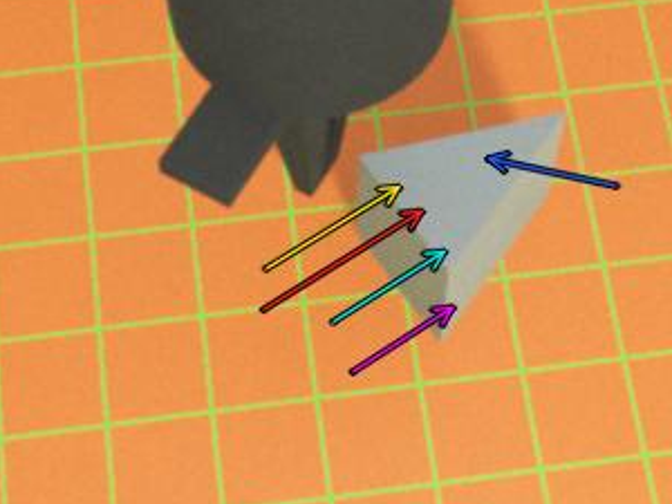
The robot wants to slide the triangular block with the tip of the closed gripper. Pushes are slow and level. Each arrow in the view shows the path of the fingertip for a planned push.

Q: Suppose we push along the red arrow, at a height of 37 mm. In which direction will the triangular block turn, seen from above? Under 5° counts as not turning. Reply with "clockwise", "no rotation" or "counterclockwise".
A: no rotation
